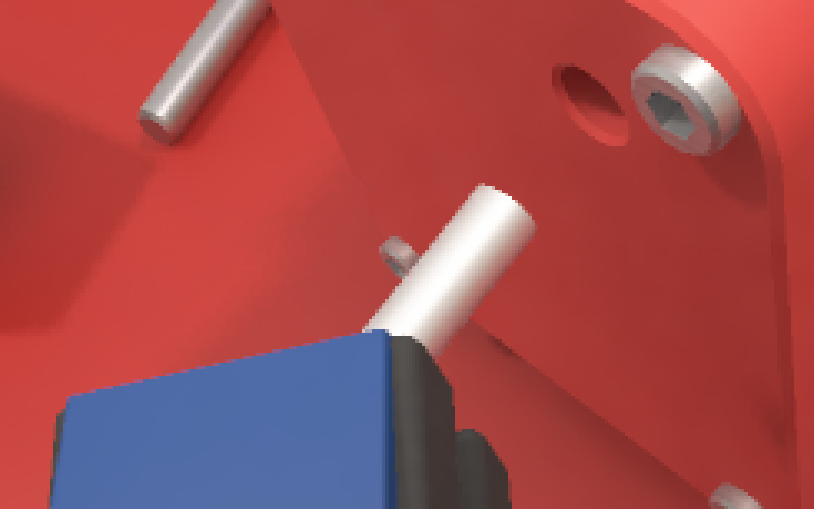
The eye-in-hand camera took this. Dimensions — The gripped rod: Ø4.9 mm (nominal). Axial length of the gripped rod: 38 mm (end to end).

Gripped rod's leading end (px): (506,210)
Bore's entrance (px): (589,105)
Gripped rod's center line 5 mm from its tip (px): (459,269)
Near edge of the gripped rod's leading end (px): (516,202)
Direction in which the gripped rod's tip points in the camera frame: [0.62, -0.78, 0.10]
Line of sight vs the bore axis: 66°
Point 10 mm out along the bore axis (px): (483,205)
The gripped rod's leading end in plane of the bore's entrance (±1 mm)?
No
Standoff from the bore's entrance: 9.8 mm
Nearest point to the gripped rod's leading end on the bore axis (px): (485,203)
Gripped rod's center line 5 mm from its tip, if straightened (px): (451,262)
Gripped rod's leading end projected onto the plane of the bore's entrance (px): (613,110)
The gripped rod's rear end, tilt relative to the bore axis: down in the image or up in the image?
Down
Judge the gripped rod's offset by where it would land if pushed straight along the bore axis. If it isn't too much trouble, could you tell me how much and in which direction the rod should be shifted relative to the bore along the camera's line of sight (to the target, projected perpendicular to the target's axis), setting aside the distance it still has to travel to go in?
2.1 mm away from the camera
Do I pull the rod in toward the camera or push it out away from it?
Push it out away from the camera, 2.1 mm.
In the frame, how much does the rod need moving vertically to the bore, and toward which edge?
1.3 mm, toward the top edge
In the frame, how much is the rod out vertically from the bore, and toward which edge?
1.3 mm, toward the bottom edge
